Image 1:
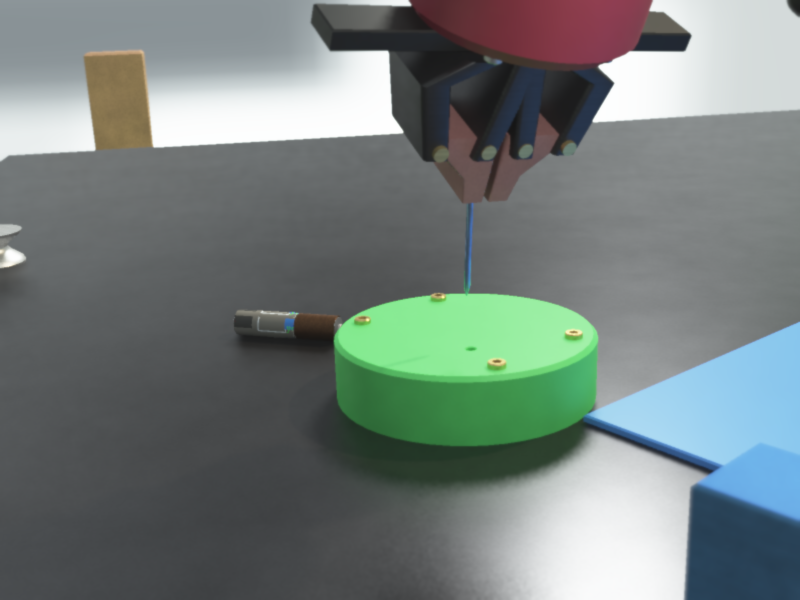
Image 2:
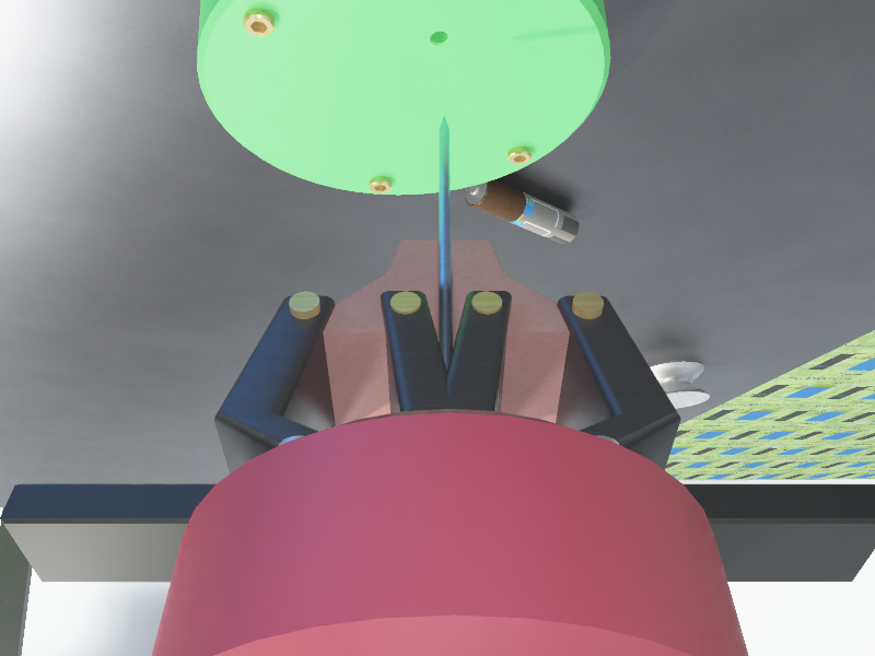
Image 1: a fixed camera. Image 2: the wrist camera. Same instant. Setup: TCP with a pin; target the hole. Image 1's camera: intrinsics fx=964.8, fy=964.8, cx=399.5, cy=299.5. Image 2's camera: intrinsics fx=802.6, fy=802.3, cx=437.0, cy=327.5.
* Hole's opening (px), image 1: (470, 348)
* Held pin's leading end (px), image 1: (466, 296)
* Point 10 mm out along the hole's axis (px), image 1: (470, 318)
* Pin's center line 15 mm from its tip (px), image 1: (468, 249)
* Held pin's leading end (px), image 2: (444, 116)
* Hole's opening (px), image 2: (439, 38)
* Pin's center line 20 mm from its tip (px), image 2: (444, 207)
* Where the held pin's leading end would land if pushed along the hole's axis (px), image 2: (439, 46)
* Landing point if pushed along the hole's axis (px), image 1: (467, 346)

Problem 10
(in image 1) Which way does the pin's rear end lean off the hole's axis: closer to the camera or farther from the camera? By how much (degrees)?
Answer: 1 degree farther

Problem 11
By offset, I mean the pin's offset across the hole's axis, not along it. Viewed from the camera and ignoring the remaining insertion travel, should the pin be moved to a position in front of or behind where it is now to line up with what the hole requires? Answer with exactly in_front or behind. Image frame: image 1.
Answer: in_front

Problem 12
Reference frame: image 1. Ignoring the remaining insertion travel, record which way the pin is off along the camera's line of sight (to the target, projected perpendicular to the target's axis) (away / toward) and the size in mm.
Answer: Away, 2.0 mm

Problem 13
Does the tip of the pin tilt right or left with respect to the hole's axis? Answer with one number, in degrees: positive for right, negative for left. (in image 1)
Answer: -3

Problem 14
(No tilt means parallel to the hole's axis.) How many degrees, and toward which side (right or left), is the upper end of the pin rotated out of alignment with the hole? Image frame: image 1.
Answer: 3° to the right

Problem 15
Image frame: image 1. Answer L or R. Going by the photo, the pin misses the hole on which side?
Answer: L

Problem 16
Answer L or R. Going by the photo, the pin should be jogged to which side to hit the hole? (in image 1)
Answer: R

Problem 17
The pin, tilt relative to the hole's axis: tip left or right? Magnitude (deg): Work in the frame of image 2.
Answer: 3 degrees right

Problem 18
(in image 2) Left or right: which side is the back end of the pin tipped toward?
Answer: Left
